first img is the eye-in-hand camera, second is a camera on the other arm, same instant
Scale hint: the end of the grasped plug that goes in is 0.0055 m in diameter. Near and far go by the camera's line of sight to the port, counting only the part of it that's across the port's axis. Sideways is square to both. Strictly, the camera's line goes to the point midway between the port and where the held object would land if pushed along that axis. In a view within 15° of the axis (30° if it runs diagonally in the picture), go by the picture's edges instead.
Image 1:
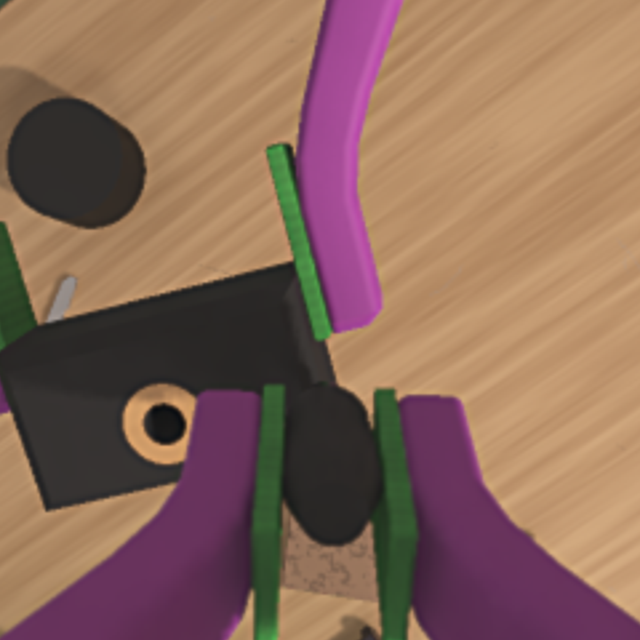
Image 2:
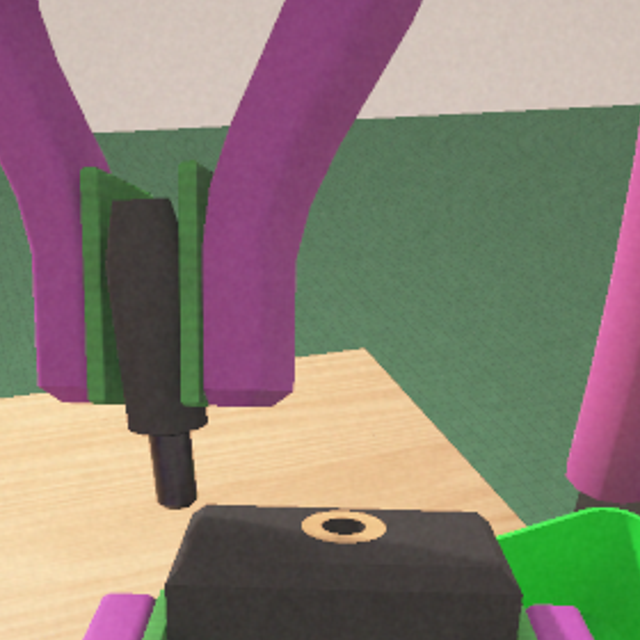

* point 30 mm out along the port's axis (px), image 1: (106, 512)
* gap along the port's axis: 2.0 mm
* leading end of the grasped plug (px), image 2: (178, 504)
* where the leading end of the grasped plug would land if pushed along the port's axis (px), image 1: (326, 394)
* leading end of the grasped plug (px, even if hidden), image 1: (325, 399)
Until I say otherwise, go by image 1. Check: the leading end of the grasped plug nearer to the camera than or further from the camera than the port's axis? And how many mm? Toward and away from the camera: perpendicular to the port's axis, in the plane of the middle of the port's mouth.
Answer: nearer, 13.0 mm
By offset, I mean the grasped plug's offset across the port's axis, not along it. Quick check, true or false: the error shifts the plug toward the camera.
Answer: True
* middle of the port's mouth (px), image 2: (343, 526)
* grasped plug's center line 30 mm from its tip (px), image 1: (331, 483)
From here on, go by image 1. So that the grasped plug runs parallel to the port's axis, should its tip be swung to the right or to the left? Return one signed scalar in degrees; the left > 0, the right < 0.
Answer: -4
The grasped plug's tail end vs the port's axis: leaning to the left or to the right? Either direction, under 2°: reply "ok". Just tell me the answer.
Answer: right
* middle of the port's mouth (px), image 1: (164, 424)
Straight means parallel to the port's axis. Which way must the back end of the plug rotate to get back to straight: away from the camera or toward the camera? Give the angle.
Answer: Away from the camera, 2°
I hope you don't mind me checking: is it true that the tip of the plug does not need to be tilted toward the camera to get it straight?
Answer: No
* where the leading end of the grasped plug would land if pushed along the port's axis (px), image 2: (178, 518)
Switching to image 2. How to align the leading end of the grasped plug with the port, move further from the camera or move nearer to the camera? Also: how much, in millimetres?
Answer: nearer, 2.6 mm
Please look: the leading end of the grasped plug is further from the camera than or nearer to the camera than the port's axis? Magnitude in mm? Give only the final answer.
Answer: further, 2.6 mm
